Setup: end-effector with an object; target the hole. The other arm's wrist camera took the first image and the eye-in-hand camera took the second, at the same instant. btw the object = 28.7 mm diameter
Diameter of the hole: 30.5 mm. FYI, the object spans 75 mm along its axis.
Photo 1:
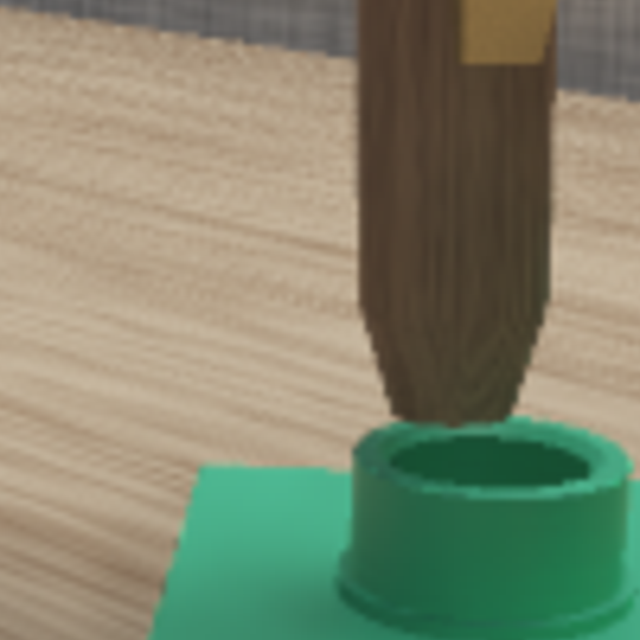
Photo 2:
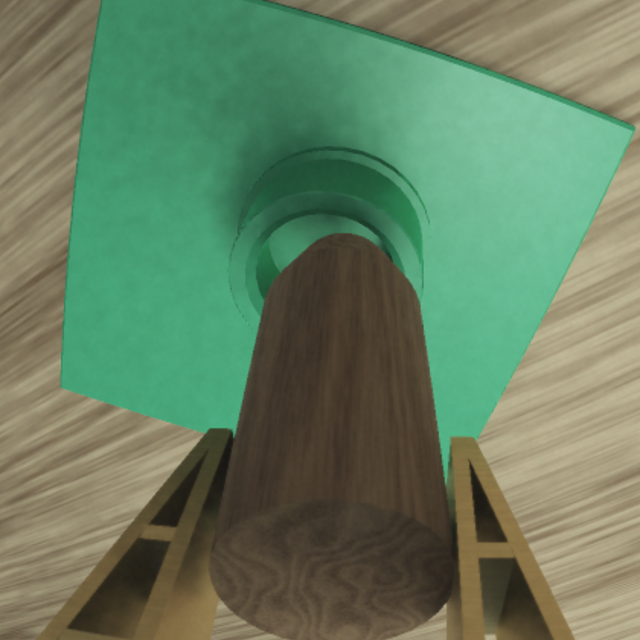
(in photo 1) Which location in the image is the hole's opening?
(492, 452)
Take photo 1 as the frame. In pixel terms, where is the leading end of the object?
(452, 412)
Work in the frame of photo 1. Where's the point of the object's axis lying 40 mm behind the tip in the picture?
(455, 145)
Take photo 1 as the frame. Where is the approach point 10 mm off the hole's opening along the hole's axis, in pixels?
(496, 389)
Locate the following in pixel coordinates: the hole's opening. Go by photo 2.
(324, 283)
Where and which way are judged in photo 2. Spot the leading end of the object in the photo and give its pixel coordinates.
(343, 274)
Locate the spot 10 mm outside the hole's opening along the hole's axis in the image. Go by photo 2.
(319, 308)
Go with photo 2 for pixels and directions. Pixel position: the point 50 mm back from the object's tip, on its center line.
(337, 441)
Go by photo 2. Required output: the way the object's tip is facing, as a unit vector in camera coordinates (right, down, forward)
[0.01, -0.51, 0.86]
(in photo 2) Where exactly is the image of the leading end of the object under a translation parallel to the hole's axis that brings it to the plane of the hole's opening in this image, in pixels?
(345, 262)
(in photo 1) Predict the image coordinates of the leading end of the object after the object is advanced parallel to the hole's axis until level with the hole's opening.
(450, 445)
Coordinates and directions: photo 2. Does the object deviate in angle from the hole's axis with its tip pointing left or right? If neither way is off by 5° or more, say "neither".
neither
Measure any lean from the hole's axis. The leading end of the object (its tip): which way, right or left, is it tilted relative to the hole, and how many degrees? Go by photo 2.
Left, 3°
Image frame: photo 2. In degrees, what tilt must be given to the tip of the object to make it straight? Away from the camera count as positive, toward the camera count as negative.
-2°
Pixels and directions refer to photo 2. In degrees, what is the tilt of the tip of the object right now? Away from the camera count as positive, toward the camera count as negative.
+2°
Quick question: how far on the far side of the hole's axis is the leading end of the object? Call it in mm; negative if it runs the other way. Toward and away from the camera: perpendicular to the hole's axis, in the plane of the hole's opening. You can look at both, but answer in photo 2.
-5.9
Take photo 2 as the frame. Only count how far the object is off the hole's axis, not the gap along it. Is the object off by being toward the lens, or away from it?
Toward the lens, 5.9 mm.
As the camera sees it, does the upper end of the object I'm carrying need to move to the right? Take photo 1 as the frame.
Yes
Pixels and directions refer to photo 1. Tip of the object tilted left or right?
Right
